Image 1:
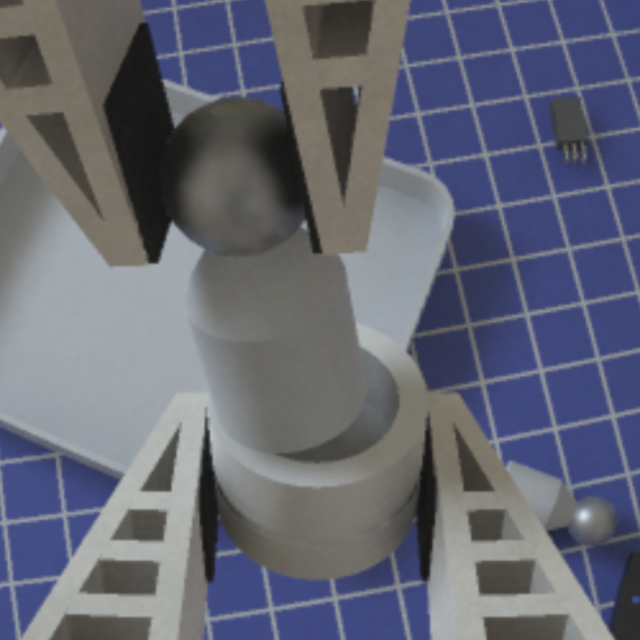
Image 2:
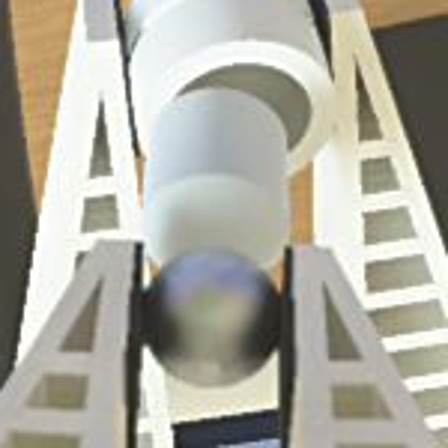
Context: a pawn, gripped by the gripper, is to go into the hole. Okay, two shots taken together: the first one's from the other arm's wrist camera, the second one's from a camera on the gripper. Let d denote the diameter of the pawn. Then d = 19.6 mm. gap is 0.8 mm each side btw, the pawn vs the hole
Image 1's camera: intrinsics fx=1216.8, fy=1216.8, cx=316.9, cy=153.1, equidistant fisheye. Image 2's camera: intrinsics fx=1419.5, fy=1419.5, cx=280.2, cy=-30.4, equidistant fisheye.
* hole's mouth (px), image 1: (317, 397)
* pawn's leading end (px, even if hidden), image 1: (291, 398)
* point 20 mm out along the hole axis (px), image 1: (317, 289)
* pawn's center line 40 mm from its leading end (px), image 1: (229, 137)
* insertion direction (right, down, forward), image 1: [0.00, 0.78, 0.63]
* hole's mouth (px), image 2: (238, 120)
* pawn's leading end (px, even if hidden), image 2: (217, 142)
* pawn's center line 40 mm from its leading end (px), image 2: (210, 347)
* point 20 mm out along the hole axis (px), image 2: (261, 221)
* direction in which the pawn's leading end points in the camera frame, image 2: [-0.01, -0.52, 0.86]
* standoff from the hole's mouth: 1.9 mm
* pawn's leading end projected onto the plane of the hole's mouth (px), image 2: (215, 132)
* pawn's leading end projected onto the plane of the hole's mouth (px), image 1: (291, 408)
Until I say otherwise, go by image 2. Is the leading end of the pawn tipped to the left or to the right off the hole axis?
right
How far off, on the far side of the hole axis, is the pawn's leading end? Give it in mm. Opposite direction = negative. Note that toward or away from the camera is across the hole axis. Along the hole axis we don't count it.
1.4
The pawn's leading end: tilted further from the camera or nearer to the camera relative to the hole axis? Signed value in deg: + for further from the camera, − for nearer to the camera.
6
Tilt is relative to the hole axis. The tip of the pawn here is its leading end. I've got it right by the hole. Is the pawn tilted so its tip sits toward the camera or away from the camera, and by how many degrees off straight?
Tip away from the camera, 6°
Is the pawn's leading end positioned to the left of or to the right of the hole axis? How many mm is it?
left, 3.5 mm
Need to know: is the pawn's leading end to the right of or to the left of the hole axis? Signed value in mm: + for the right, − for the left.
-3.5
